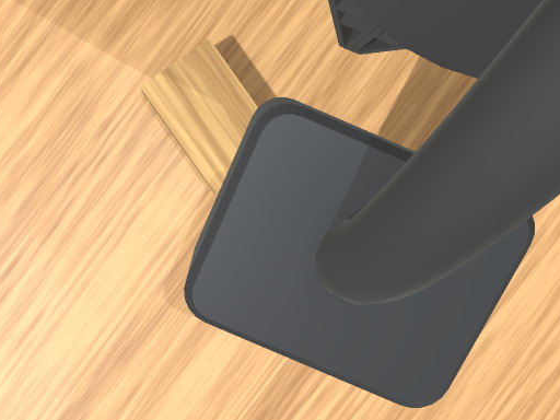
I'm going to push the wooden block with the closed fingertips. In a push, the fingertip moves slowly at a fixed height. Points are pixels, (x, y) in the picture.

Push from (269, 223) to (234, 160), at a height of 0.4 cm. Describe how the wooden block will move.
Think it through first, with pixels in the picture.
In the picture, it goes mostly up.
The center of mass is at (211, 118).
The push's line passes through the center of mass.
Pushing up, through the center of mass, slides it with almost no turn.
Answer: It slides along with almost no turn.
